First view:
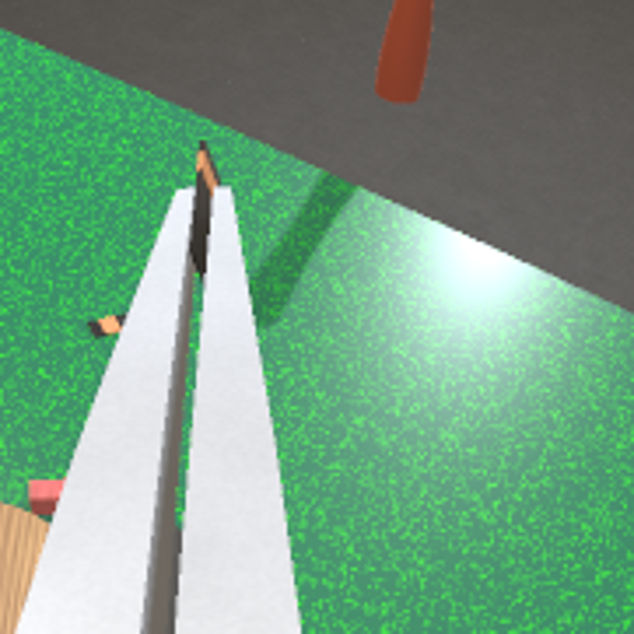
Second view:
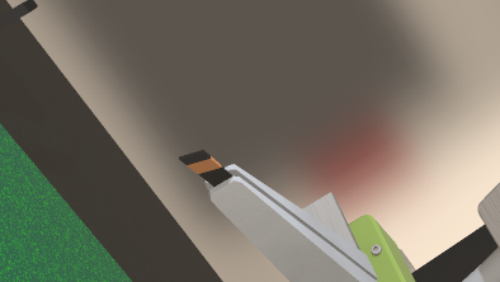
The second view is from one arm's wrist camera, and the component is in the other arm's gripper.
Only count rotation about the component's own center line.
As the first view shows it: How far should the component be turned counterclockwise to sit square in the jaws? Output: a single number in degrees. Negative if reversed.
-17.9

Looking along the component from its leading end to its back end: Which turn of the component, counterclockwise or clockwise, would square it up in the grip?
Counterclockwise

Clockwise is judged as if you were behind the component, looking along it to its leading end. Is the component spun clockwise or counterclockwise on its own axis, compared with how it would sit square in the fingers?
Counterclockwise
